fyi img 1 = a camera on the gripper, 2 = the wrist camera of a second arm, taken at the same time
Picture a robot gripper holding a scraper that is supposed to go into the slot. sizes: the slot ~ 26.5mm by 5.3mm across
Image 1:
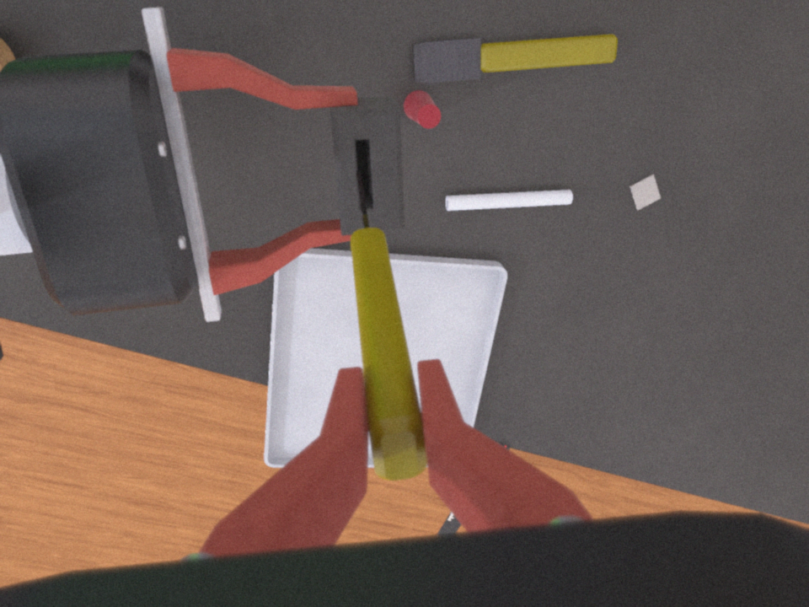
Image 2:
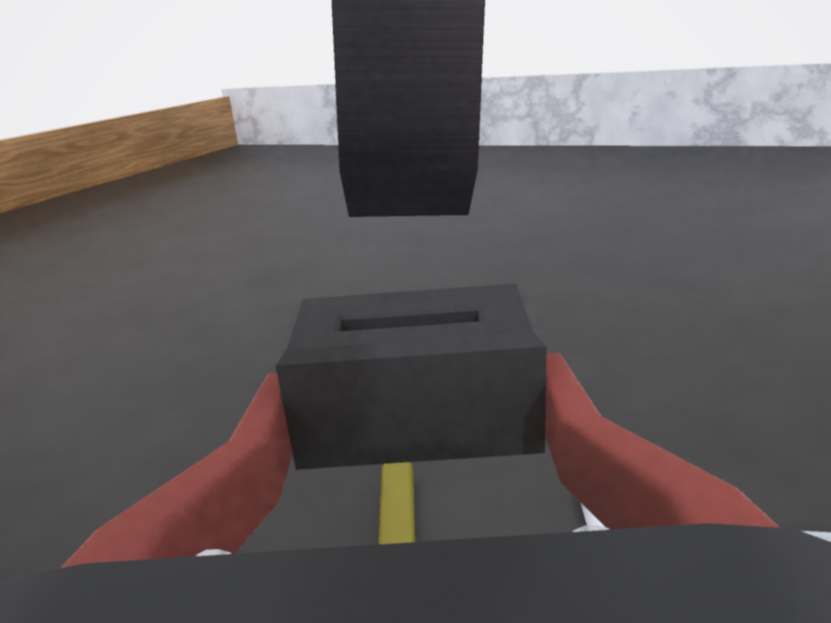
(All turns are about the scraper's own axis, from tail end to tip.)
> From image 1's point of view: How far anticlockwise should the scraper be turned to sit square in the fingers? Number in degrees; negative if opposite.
0
